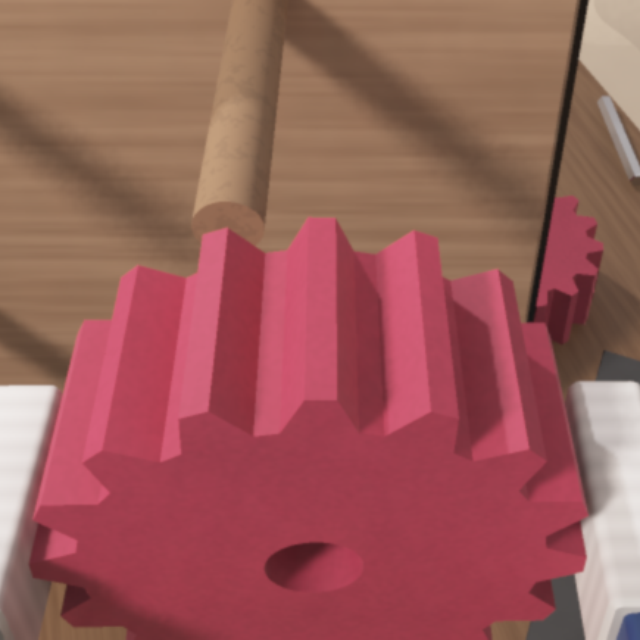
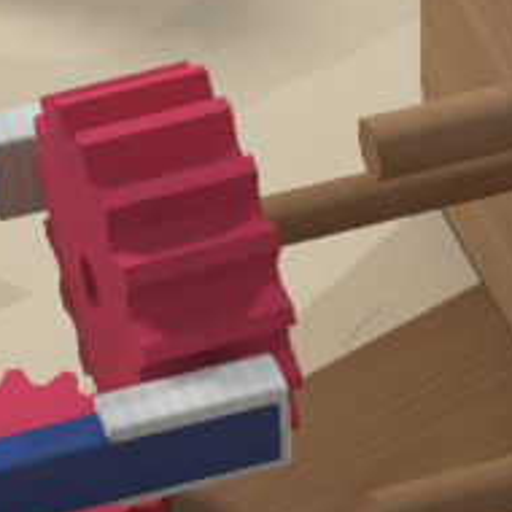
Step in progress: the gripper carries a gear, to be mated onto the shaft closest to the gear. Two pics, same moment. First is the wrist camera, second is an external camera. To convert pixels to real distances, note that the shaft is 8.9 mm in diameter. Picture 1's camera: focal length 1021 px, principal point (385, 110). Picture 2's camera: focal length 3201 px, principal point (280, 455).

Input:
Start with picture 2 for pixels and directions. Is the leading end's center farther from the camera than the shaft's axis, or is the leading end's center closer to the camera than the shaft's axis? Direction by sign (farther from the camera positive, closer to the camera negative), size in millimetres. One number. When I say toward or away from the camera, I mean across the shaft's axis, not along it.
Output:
-8
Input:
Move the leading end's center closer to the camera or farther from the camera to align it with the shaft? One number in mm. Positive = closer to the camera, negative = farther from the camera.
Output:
-8
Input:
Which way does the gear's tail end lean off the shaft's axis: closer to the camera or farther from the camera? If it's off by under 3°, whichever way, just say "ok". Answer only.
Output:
ok
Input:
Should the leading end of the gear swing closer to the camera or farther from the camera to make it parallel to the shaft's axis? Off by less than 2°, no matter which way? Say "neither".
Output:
neither
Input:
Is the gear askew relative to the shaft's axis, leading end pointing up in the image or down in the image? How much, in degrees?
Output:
up, 1°
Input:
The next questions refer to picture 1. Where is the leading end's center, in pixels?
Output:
(316, 388)
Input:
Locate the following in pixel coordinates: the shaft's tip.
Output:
(228, 227)
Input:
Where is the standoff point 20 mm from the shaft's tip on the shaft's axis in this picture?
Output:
(209, 361)
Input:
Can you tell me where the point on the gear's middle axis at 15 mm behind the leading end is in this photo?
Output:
(314, 519)
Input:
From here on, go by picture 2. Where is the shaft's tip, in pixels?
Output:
(368, 150)
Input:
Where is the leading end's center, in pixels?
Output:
(236, 251)
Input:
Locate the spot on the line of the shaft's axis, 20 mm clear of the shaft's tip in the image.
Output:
(225, 184)
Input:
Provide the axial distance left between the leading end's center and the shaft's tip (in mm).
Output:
22 mm
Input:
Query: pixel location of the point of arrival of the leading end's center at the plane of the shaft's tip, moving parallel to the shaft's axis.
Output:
(397, 212)
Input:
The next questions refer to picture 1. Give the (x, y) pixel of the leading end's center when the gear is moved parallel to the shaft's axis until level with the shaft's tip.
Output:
(322, 237)
